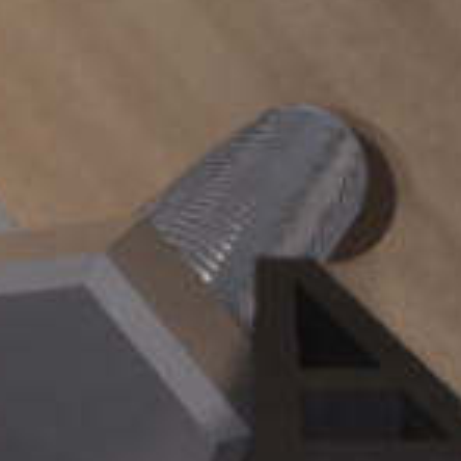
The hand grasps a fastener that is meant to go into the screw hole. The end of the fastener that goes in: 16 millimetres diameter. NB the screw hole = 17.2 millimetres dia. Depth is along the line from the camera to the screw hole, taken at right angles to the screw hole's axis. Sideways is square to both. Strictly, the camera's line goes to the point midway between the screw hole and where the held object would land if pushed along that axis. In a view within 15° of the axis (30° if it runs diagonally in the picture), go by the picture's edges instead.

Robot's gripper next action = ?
Tilt the fastener's back end 4 degrees right and 4 degrees away from the camera, pivoting on its tip. Move the fastener 3 mm right and 2 mm away from the camera. Then slide it straight in.
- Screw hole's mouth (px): (319, 197)
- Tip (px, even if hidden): (298, 172)
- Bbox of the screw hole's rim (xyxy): [243, 122, 395, 269]
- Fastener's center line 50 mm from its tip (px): (177, 300)
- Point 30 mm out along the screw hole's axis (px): (271, 296)
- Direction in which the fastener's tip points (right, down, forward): [0.22, -0.27, 0.94]
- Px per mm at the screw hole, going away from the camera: 8.5
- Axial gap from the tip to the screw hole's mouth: 2 mm
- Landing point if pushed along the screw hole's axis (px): (300, 168)
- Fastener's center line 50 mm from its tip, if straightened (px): (200, 354)
